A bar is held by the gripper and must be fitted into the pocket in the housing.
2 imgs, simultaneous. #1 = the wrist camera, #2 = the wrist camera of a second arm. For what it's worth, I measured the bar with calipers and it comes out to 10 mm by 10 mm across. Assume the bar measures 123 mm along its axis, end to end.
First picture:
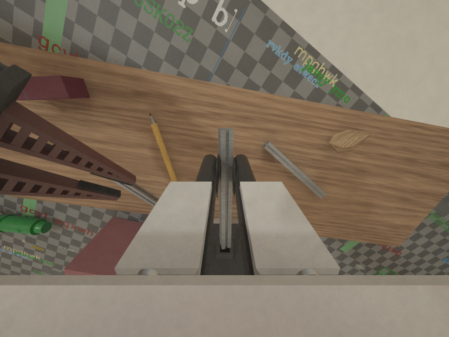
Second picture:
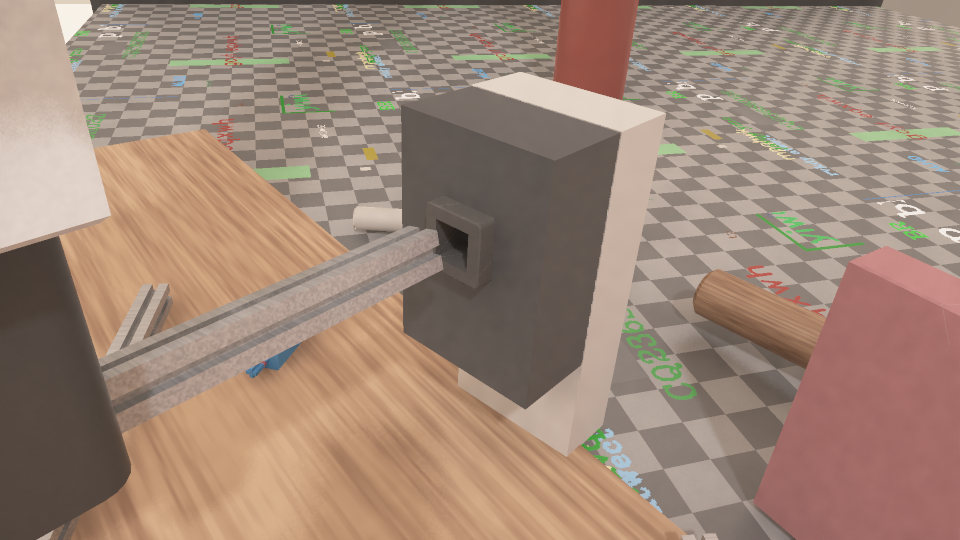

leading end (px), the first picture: (225, 244)
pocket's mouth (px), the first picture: (224, 247)
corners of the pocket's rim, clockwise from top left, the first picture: (220, 243), (229, 243), (230, 252), (219, 252)
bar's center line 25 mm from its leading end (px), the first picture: (225, 227)
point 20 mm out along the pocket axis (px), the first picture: (224, 234)
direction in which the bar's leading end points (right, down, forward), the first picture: [0.00, 0.91, 0.41]
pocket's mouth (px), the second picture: (451, 245)
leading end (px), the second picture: (426, 247)
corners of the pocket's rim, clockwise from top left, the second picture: (436, 218), (468, 234), (466, 273), (435, 256)
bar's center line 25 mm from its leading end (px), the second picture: (344, 285)
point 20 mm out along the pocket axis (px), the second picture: (392, 274)
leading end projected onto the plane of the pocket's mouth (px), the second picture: (450, 235)
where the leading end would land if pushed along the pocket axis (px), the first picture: (225, 250)
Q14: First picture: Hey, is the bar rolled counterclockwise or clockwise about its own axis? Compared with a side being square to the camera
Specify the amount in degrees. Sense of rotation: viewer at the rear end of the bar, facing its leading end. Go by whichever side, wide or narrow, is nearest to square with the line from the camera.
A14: Hard to tell from this view: probably between 8 degrees clockwise and 22 degrees counterclockwise. I'd look again from closer, or from another side.
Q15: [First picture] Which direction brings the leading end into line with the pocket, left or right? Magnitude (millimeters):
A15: 0 mm
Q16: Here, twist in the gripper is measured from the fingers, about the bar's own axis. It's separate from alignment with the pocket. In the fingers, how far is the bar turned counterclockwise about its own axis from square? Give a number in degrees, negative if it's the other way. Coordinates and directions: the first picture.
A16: 14
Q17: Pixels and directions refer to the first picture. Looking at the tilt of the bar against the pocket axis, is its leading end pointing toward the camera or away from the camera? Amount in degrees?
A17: 0 degrees
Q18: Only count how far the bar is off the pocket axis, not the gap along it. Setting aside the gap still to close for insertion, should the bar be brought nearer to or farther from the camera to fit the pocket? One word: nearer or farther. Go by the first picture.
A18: farther
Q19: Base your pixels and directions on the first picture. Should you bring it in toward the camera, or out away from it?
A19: Out away from it
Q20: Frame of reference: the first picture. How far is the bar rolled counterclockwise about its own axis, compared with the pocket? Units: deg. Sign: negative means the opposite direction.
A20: 14
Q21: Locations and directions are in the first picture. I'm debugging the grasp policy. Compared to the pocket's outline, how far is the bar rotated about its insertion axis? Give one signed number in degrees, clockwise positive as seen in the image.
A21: -14°
